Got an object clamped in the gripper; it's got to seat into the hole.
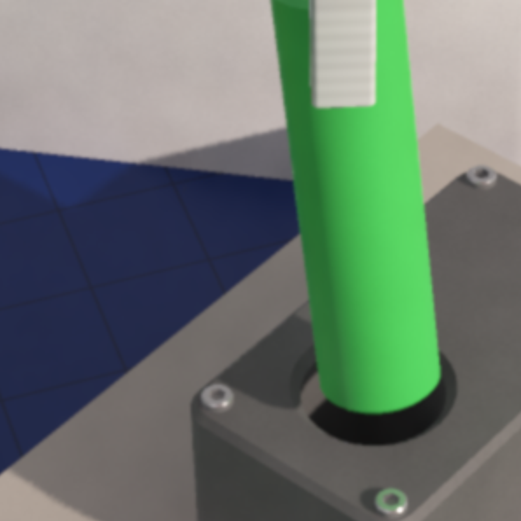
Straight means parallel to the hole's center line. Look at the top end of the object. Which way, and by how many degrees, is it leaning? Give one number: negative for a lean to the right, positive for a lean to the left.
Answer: +6.1°
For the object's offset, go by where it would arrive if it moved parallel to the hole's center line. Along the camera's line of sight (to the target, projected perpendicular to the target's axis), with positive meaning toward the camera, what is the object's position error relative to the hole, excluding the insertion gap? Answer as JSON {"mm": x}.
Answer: {"mm": 6}
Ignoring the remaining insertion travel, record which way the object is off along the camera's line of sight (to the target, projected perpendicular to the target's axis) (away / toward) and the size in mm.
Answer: Toward, 6 mm
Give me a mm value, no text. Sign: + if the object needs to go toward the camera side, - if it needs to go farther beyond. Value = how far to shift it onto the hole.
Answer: -6
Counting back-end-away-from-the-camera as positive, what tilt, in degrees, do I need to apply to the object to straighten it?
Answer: -11.2 degrees
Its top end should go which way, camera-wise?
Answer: Toward the camera.
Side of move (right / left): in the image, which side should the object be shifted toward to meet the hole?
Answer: Left
